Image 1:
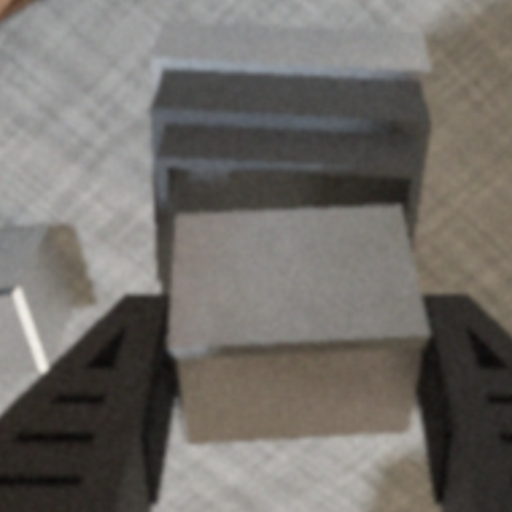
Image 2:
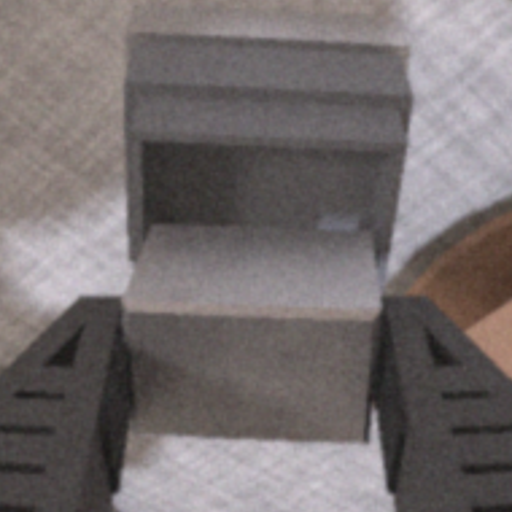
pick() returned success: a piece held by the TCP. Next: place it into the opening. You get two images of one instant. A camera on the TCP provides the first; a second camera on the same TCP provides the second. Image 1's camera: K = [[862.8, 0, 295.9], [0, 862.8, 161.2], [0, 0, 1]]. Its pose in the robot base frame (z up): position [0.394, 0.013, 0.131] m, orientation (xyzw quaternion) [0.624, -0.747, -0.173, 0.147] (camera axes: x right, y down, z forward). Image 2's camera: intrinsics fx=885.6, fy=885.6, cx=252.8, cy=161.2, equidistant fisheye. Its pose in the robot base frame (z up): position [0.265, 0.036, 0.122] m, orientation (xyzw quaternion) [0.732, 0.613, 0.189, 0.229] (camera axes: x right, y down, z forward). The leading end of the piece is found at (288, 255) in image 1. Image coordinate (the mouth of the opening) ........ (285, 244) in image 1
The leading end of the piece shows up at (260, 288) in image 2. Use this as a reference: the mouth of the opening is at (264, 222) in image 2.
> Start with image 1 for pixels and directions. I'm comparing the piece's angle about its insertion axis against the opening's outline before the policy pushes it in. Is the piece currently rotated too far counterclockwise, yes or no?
Yes.
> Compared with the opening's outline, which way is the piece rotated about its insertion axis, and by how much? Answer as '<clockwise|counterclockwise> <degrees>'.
counterclockwise 3
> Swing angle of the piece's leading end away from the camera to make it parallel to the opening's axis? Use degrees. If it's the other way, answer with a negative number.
10
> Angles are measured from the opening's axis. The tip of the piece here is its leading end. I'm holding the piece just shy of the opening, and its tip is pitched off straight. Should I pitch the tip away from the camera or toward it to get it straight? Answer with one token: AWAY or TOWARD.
AWAY
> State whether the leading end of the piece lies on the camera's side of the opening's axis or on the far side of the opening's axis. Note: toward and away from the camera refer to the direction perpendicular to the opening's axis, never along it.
camera's side
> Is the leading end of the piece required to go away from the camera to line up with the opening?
yes
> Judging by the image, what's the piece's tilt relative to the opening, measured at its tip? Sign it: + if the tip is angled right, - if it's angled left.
-4°
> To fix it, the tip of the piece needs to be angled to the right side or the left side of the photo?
It needs to be angled to the right side.
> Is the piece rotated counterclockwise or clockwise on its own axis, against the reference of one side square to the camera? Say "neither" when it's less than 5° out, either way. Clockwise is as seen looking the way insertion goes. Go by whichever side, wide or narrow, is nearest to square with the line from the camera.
neither
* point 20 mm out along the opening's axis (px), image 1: (284, 348)
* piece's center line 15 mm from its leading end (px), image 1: (296, 356)
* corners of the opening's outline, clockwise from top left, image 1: (166, 167), (412, 178), (393, 313), (170, 304)
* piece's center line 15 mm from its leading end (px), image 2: (252, 353)
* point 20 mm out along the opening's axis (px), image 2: (266, 325)
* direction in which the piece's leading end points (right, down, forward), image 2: [0.06, -0.34, 0.94]
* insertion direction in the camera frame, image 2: [0.00, -0.51, 0.86]
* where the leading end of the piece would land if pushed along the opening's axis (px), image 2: (260, 248)
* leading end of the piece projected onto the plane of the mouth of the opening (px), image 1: (289, 217)
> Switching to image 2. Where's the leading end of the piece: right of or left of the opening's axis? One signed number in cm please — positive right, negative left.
-0.05
